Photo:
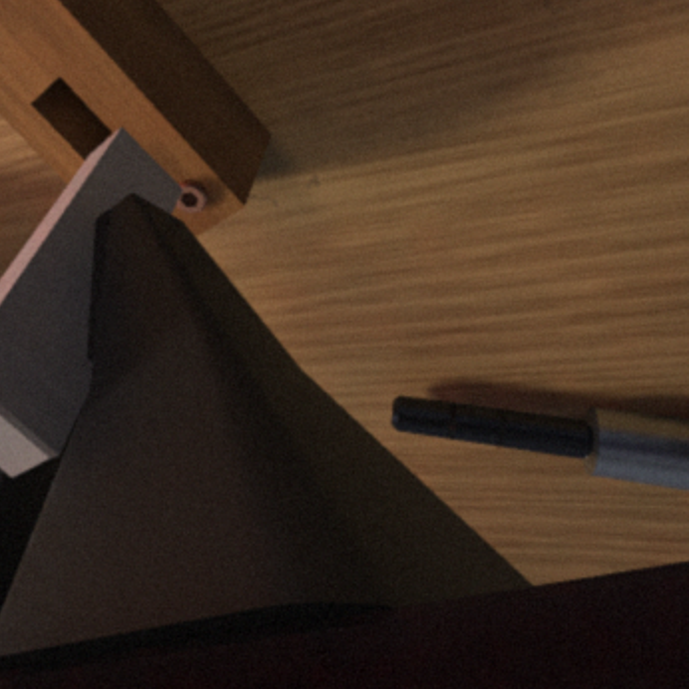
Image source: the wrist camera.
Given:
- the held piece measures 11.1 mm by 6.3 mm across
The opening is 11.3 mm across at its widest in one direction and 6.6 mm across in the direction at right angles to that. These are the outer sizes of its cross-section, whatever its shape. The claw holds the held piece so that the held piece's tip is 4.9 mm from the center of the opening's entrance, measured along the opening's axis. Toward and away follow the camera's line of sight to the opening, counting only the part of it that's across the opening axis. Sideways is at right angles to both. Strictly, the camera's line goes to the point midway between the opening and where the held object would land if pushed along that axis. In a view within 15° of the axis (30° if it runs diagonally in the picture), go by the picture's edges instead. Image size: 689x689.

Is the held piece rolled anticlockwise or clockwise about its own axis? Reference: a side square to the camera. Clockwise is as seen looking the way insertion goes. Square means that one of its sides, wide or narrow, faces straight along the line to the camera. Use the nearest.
Clockwise
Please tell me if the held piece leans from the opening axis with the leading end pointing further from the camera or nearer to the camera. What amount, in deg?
2° further
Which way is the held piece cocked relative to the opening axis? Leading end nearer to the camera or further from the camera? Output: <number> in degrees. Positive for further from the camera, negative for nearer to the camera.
+2
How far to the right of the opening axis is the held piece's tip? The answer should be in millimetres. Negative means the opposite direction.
+10
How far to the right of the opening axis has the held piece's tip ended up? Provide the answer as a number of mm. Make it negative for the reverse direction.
+10
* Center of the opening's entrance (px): (74, 121)
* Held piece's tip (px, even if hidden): (137, 170)
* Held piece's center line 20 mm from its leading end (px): (84, 259)
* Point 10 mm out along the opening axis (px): (44, 157)
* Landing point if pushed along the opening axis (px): (148, 151)
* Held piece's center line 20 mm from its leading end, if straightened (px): (80, 262)
